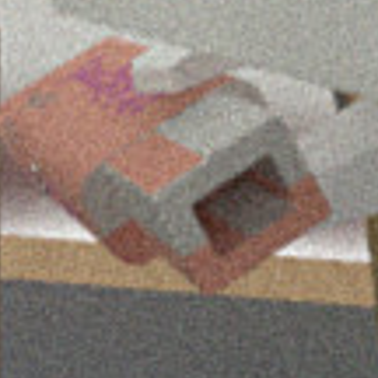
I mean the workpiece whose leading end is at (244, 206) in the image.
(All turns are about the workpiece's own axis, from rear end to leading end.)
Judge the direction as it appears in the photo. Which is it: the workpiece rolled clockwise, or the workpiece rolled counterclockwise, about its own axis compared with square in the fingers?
Counterclockwise
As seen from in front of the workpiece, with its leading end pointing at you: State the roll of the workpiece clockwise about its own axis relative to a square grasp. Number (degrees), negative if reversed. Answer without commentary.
-21
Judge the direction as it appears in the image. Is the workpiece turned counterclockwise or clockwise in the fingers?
Counterclockwise
